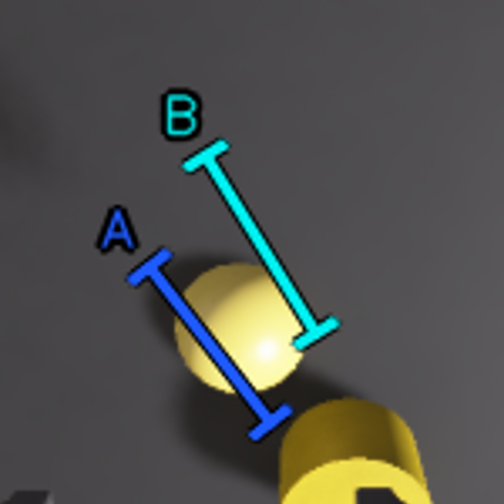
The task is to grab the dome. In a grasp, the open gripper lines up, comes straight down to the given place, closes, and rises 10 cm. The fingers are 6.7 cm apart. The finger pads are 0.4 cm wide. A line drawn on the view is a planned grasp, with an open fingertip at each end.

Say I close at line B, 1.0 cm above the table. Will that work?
No.
